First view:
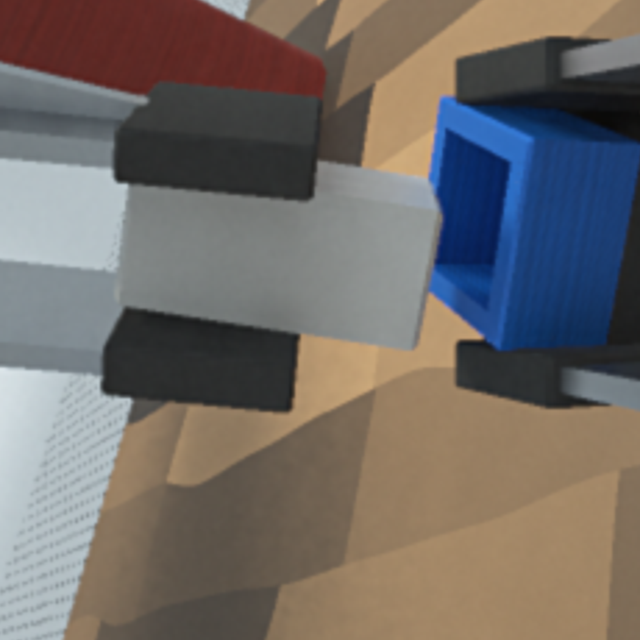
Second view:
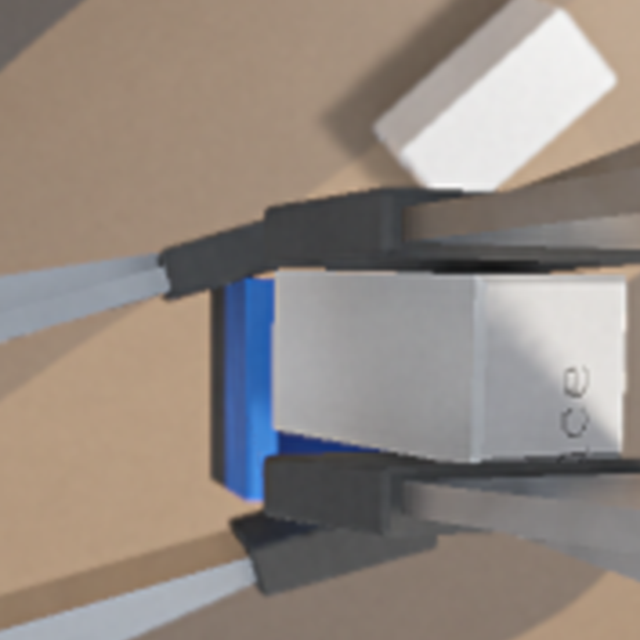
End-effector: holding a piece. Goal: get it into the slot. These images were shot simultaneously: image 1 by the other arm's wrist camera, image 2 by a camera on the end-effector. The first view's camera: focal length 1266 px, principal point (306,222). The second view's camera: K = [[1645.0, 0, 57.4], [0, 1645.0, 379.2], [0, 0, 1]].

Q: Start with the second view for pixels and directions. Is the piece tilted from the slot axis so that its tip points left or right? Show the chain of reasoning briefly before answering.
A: Tip at (337,348)
30 mm back along its center line: (551,369)
If it were straight, that would be at (426,353)
The difference has a component of 132.6 px right
At about 12.9 px/mm, that's 132.6 / 12.9 = 10.3 mm
Its rear end leans asin(10.3 / 30) = 20° that way, so its tip points left
Answer: left
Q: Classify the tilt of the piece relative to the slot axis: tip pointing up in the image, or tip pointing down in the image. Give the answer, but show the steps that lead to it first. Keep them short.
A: Tip at (337,348)
30 mm back along its center line: (551,369)
If it were straight, that would be at (426,353)
The difference has a component of 16.1 px down in the image
At about 13.11 px/mm, that's 16.1 / 13.11 = 1.2 mm
Its rear end leans asin(1.2 / 30) = 2° that way, so its tip points up in the image
Answer: up
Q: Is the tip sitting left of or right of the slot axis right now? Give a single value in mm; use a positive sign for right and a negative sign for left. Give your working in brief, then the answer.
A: Tip at (337,348), slot at (357,389)
Gap along the axis ≈ 5.4 mm
Pushed straight in, it lands at (324,347)
Its miss has a component of 33.3 px left
Scale that way ≈ 10.19 px/mm
Offset = 33.3 / 10.19 = 3.3 mm
Answer: -3.3
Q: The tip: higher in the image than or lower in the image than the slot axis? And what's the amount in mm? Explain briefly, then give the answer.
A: Tip at (337,348), slot at (357,389)
Gap along the axis ≈ 5.4 mm
Pushed straight in, it lands at (324,347)
Its miss has a component of 42.2 px up in the image
Scale that way ≈ 10.3 px/mm
Offset = 42.2 / 10.3 = 4.1 mm
Answer: 4.1 mm higher
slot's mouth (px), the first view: (466,216)
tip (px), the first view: (426,262)
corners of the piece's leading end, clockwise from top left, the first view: (433,186), (442,216), (418,344), (411,302)
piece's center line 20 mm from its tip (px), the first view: (233,231)
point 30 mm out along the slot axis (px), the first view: (189,209)
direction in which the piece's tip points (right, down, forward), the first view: [0.99, 0.16, 0.01]
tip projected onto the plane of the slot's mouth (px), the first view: (473,262)
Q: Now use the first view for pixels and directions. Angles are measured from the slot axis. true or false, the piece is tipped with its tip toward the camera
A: true
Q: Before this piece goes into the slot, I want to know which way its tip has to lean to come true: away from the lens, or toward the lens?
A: Away from the lens
